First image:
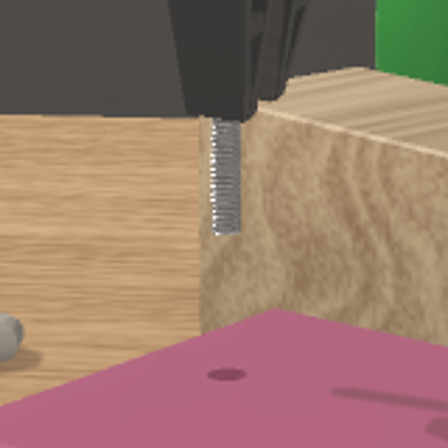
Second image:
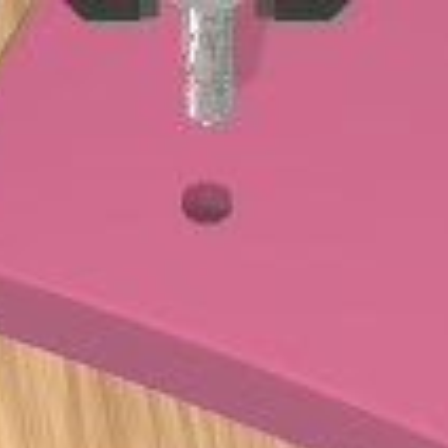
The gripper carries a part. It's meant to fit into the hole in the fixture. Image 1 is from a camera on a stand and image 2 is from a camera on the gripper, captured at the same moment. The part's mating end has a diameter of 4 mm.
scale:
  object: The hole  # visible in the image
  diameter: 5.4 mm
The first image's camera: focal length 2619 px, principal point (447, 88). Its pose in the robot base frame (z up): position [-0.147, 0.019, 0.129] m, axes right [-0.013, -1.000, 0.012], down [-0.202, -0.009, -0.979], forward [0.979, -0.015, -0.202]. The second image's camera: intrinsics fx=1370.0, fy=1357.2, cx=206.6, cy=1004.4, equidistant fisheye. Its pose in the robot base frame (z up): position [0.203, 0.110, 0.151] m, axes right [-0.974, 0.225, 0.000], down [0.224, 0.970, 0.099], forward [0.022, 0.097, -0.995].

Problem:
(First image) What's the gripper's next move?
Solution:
It's lined up and straight, so push it straight in.
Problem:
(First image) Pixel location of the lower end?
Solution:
(226, 232)
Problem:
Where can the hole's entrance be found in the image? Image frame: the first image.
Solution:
(227, 374)
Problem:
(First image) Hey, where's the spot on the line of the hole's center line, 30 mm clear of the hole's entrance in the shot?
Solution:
(226, 155)
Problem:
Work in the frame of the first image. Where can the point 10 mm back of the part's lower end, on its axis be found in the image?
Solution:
(226, 158)
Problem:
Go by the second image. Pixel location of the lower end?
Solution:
(207, 107)
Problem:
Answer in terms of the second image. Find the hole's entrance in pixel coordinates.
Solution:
(207, 202)
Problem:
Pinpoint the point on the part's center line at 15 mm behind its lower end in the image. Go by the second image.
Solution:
(207, 15)
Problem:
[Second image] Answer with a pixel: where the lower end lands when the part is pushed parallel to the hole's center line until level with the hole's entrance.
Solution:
(207, 203)
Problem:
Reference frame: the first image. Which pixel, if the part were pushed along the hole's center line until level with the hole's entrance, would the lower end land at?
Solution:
(227, 374)
